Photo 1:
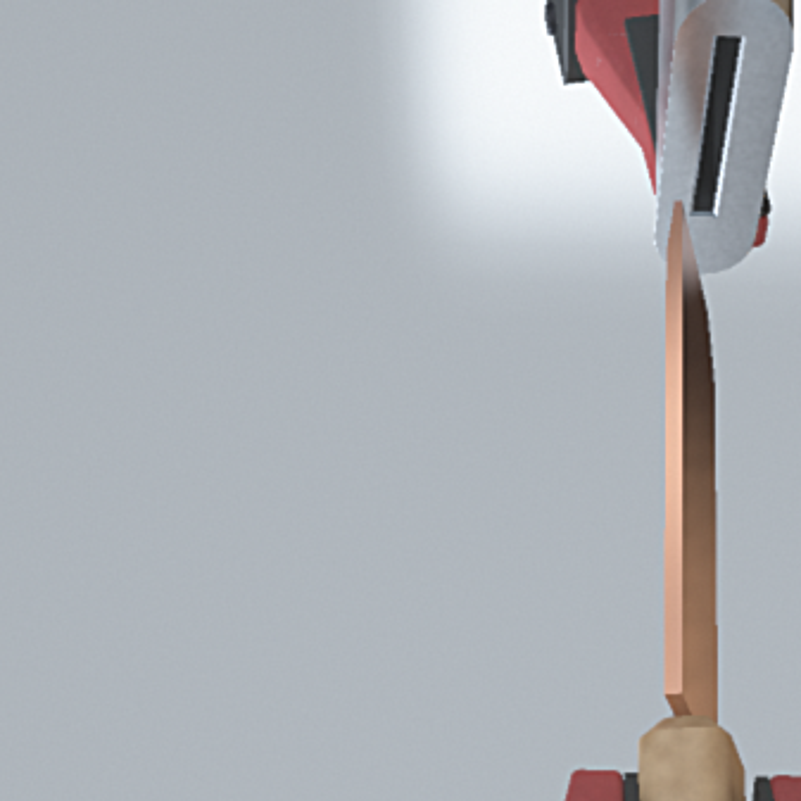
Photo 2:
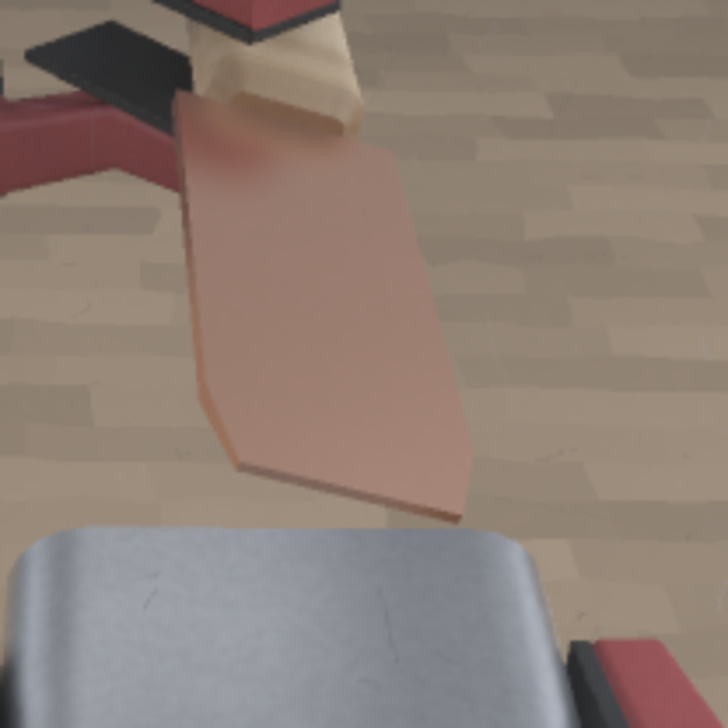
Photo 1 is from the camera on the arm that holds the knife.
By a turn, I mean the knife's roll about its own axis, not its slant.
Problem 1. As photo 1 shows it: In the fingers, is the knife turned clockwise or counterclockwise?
Counterclockwise

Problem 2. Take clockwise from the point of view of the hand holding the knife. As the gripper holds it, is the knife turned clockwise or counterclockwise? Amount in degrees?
Counterclockwise, 16 degrees

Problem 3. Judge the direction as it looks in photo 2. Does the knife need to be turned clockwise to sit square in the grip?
No

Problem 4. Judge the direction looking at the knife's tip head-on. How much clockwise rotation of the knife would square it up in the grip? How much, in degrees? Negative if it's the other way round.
-16
